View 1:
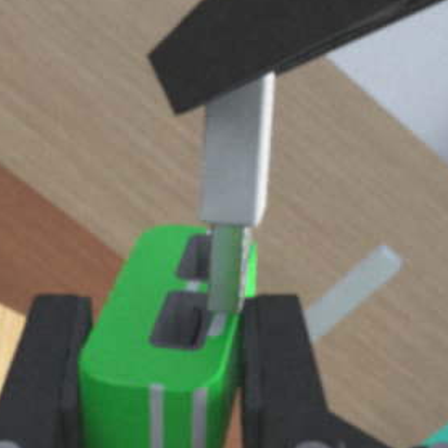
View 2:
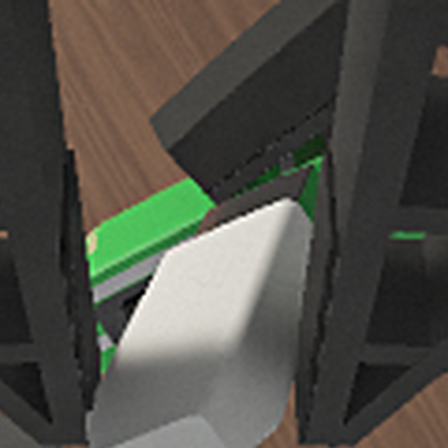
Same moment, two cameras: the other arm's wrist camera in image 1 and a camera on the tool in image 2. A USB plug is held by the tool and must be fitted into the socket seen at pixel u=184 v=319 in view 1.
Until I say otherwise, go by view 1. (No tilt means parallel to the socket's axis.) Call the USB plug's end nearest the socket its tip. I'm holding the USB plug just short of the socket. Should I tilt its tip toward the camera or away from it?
Away from the camera.
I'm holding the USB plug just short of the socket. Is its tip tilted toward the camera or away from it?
Toward the camera.
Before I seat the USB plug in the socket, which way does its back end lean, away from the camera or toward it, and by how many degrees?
Away from the camera, by 14 degrees.
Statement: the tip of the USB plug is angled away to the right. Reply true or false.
false
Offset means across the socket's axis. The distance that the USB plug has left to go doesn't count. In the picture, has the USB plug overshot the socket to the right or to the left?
It has overshot to the right.
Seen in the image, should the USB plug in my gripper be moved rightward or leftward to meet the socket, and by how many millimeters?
Leftward, 6 mm
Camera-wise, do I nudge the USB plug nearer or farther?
nearer
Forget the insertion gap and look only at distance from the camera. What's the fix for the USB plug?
Move it toward the camera.
